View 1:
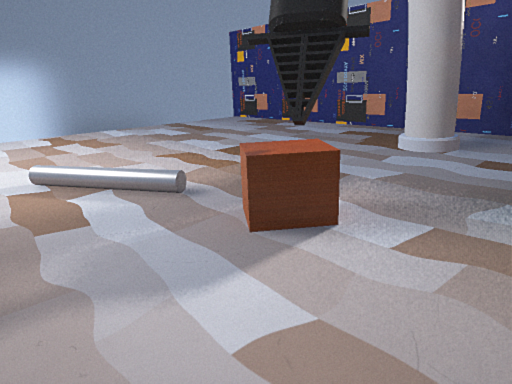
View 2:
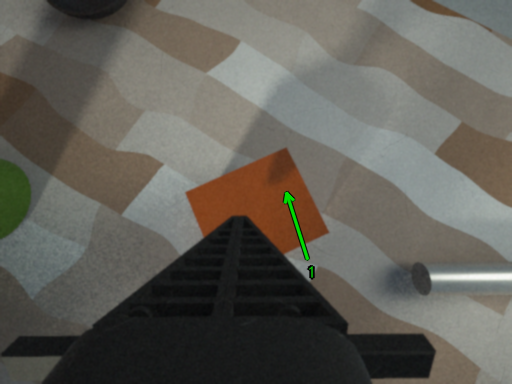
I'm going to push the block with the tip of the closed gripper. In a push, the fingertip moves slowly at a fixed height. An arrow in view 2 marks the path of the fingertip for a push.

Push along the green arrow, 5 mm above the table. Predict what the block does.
It slides, and turns counterclockwise by about 30° (seen from above).

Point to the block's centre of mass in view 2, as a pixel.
(256, 215)
